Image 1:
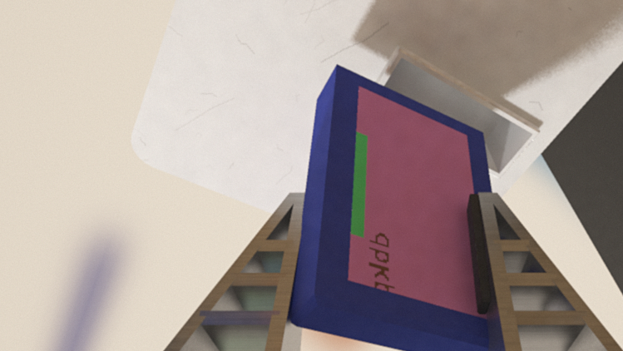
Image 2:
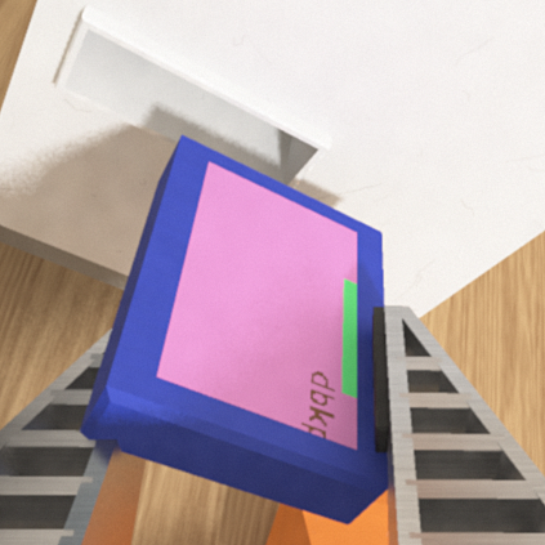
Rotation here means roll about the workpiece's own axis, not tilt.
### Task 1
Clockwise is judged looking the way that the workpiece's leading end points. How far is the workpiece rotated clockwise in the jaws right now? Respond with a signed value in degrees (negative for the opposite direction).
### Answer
+29.9
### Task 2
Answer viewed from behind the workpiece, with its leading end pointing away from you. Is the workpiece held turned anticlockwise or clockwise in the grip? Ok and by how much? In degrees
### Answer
29.9° clockwise
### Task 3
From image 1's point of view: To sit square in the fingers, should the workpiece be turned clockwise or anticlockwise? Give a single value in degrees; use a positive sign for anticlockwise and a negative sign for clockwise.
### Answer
+29.9
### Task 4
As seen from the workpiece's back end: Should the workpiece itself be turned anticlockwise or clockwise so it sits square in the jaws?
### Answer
Anticlockwise
